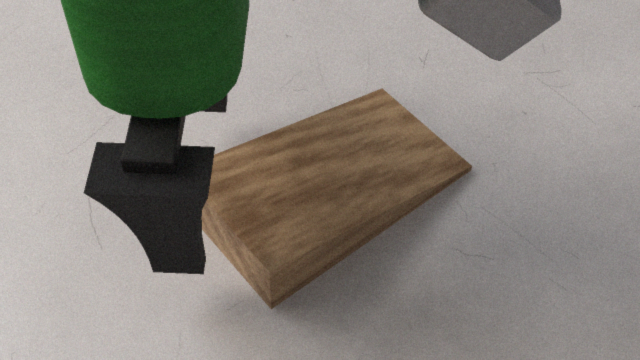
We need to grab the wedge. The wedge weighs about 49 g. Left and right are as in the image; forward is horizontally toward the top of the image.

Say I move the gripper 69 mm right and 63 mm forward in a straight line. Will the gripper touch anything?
Yes.
